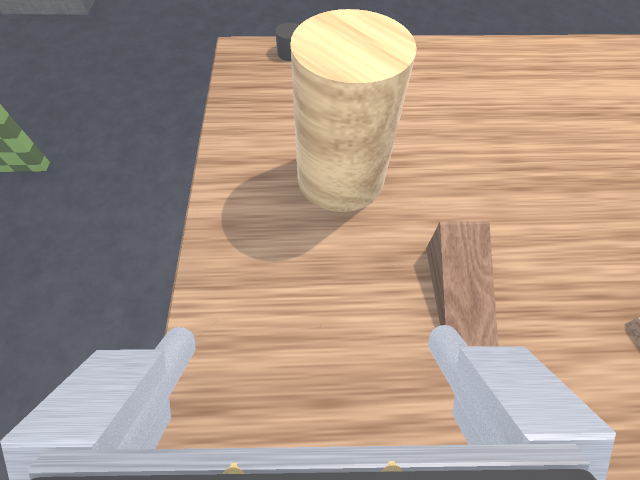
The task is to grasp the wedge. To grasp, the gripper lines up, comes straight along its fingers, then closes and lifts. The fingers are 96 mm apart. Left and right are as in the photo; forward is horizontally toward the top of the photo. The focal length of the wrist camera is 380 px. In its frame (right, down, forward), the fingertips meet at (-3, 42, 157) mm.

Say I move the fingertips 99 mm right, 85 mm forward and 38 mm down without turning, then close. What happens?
The fingers miss it, and close on air.

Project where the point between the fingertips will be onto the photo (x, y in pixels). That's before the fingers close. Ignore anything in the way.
(473, 222)

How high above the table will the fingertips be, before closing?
38 mm
